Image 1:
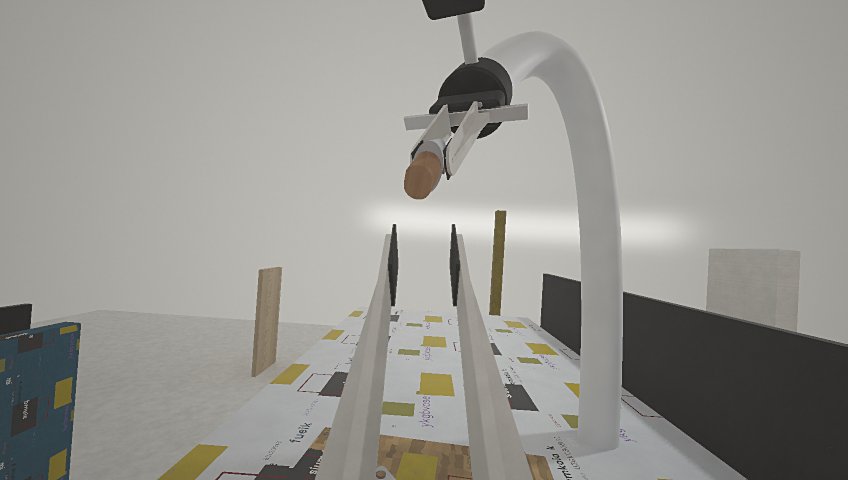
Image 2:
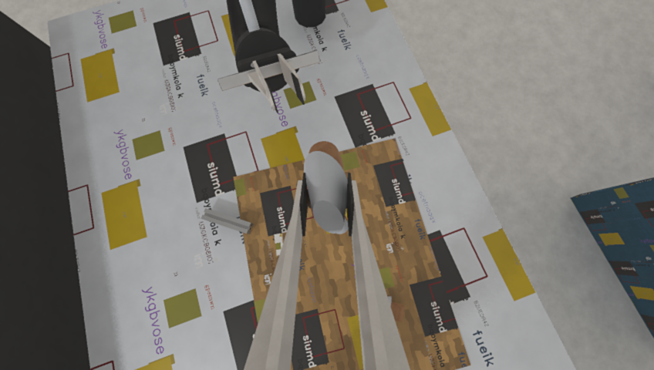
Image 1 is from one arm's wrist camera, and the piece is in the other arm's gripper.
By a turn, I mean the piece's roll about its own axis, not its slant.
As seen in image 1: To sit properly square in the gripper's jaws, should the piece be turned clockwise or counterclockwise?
counterclockwise

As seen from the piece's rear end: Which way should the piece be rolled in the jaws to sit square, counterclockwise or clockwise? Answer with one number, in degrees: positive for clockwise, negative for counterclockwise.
21
